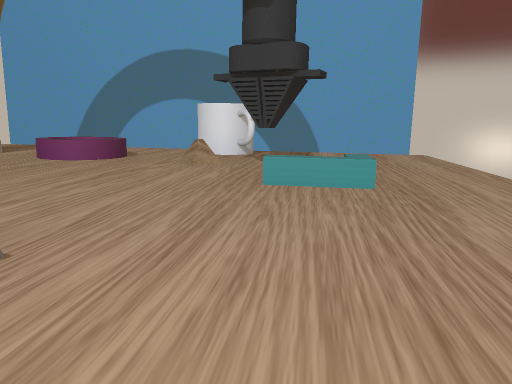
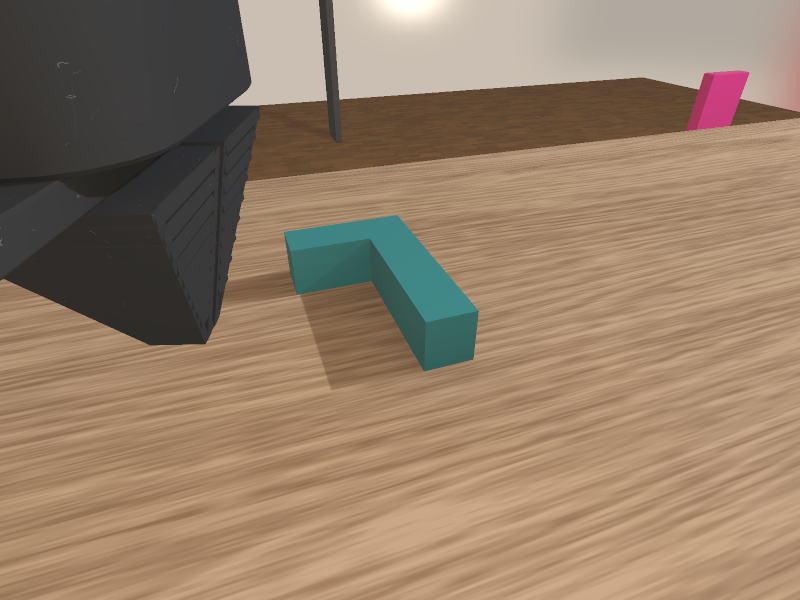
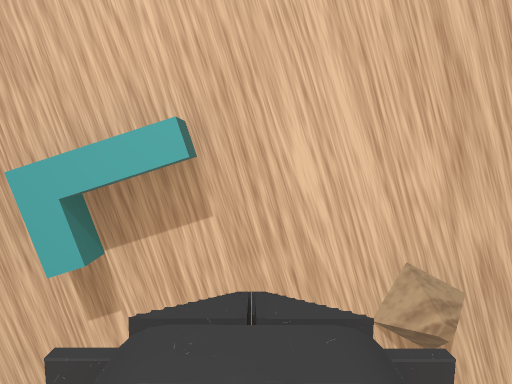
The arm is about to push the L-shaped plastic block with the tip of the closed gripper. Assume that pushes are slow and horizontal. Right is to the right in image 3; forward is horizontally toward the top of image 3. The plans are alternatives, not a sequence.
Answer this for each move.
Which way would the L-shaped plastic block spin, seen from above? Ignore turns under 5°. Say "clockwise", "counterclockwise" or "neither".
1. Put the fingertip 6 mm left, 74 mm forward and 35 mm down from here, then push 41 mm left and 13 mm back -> neither
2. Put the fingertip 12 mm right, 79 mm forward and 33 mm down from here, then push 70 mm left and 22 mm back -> neither
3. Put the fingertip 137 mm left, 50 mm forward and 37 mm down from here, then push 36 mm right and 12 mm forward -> clockwise
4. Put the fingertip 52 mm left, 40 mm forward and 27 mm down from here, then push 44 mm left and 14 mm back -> clockwise
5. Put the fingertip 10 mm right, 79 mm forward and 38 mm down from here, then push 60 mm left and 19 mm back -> neither
